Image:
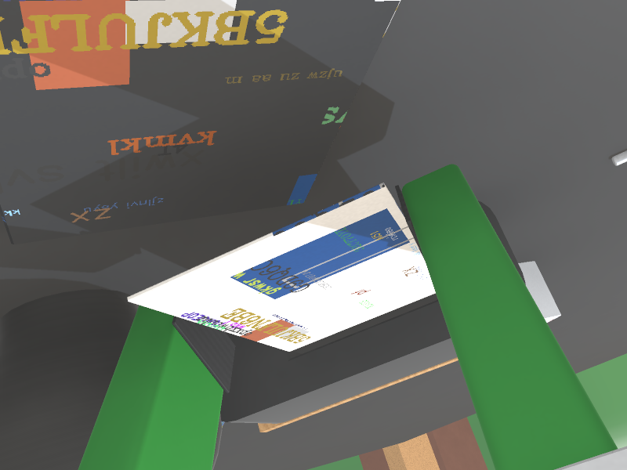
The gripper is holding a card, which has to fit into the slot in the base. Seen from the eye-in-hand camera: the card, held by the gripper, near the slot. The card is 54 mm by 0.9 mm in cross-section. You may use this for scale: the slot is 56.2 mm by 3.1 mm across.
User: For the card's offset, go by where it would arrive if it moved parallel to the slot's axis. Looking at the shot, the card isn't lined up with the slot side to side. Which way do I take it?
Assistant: Left
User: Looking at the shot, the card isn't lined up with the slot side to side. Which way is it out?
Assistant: Right
